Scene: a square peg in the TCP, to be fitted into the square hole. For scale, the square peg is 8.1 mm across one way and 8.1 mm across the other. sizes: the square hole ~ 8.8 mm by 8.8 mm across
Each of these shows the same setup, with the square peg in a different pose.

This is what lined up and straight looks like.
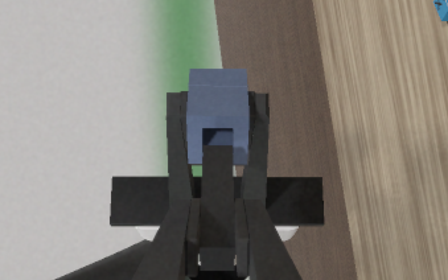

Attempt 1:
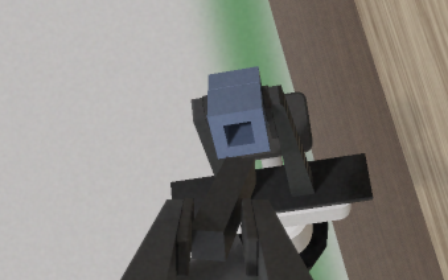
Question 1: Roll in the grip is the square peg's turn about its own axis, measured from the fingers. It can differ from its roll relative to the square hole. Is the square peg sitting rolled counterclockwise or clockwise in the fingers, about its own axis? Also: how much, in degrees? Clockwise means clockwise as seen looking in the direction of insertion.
counterclockwise, 4 degrees
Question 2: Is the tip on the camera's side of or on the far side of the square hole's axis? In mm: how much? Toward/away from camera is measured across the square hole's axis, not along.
camera's side, 7 mm
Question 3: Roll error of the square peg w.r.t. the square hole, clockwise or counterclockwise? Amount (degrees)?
clockwise, 6 degrees
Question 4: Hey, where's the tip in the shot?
x=241, y=170
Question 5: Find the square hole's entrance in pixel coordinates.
x=239, y=134
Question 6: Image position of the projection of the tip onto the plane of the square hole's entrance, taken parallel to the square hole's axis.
x=239, y=116
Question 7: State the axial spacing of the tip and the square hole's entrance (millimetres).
26 mm

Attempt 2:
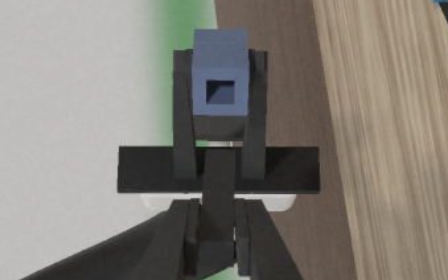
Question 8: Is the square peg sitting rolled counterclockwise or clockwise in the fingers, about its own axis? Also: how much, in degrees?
counterclockwise, 1 degree
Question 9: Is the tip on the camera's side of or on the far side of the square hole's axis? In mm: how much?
far side, 3 mm
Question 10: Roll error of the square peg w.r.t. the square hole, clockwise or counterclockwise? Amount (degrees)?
counterclockwise, 1 degree
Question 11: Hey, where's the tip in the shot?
x=220, y=161
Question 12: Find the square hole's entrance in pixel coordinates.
x=220, y=92
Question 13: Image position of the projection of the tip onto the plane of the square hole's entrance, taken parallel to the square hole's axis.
x=220, y=101
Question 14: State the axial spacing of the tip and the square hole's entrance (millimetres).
29 mm

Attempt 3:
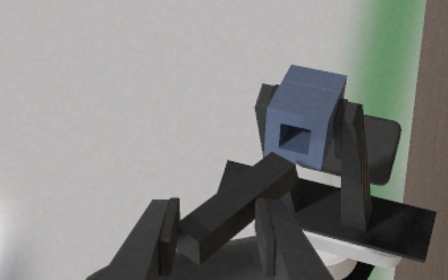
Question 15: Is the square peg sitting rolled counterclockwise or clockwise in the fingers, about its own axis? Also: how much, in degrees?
0 degrees
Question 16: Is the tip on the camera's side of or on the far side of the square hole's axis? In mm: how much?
far side, 2 mm
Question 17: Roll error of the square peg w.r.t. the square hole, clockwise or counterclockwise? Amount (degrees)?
0 degrees
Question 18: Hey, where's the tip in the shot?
x=282, y=169
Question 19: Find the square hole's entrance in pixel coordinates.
x=294, y=139
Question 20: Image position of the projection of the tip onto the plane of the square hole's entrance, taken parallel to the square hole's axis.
x=294, y=144
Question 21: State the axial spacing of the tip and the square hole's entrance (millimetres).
12 mm

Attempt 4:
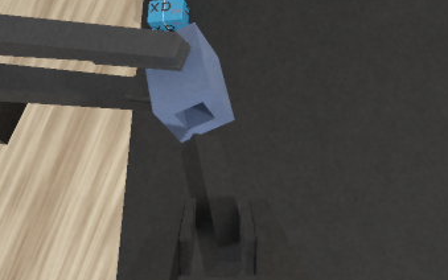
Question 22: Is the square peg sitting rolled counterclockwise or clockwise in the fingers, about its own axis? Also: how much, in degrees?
clockwise, 28 degrees
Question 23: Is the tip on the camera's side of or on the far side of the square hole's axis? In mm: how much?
camera's side, 2 mm
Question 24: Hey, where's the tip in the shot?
x=200, y=144
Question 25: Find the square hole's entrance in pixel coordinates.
x=195, y=116
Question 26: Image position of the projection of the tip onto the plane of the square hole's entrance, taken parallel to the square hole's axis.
x=193, y=113
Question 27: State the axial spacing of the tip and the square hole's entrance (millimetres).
11 mm

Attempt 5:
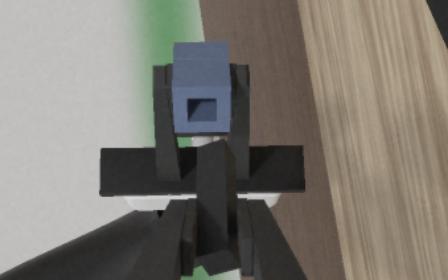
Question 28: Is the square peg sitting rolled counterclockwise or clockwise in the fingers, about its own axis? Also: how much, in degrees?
counterclockwise, 23 degrees
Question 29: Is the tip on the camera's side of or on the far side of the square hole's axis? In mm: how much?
camera's side, 3 mm
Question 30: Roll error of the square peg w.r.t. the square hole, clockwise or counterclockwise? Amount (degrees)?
counterclockwise, 23 degrees
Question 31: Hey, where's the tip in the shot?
x=216, y=152
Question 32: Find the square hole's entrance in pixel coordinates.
x=201, y=110
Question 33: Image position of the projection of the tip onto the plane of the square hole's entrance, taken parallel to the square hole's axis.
x=214, y=102
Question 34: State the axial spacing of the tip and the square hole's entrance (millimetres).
22 mm

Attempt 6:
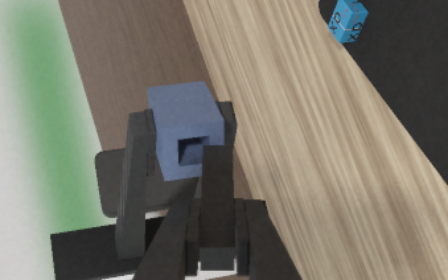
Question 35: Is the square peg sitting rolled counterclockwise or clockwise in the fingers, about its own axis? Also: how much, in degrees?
0 degrees
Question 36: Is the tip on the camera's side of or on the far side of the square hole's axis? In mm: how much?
far side, 3 mm
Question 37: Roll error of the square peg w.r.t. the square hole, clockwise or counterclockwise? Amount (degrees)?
0 degrees
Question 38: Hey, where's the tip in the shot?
x=217, y=156
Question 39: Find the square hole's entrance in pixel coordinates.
x=193, y=151
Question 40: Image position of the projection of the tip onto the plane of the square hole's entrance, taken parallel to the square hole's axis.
x=215, y=151
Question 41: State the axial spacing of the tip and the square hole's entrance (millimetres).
3 mm

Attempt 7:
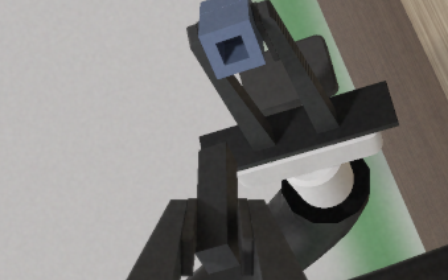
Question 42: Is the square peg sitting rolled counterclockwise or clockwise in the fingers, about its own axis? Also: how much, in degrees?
counterclockwise, 23 degrees
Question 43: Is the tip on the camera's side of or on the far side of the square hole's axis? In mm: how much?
far side, 5 mm
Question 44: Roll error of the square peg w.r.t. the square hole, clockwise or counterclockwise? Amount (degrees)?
counterclockwise, 2 degrees
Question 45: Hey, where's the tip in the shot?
x=218, y=156
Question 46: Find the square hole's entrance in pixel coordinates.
x=232, y=50
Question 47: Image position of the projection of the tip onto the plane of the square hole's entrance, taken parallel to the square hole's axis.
x=218, y=65
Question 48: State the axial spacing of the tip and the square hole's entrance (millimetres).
48 mm
